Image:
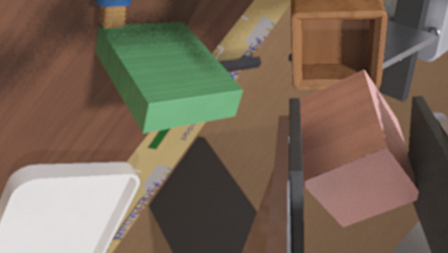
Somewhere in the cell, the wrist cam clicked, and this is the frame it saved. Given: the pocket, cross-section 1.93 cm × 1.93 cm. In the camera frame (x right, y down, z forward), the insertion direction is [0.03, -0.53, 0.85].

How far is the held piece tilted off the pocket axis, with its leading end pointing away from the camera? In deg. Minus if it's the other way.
-5
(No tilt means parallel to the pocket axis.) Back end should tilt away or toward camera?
toward
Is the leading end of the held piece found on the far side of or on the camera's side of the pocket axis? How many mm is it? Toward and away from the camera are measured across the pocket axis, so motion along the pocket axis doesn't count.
2.2 mm to the far side
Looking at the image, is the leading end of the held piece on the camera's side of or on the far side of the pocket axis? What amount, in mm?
2.2 mm to the far side
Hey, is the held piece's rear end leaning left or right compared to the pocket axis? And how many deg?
3 degrees right
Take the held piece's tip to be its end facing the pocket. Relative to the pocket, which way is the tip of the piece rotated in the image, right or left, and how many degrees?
Left, 3 degrees
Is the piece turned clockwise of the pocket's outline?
No.
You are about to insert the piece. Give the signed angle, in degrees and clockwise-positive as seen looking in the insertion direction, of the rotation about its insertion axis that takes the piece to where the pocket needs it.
+30°
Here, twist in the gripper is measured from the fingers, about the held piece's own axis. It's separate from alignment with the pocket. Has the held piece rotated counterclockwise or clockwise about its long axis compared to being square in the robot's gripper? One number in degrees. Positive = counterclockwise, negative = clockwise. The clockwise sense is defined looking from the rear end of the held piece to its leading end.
29
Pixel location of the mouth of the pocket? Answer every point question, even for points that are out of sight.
(337, 53)
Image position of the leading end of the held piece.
(345, 110)
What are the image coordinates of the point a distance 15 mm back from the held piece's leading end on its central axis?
(357, 161)
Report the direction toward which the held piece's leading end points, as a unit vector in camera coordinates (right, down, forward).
[-0.03, -0.59, 0.81]
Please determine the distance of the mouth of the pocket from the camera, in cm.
12.8 cm
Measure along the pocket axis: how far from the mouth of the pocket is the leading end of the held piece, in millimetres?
21.4 mm
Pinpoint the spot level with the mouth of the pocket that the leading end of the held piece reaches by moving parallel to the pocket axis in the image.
(337, 60)
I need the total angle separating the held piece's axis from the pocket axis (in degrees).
6
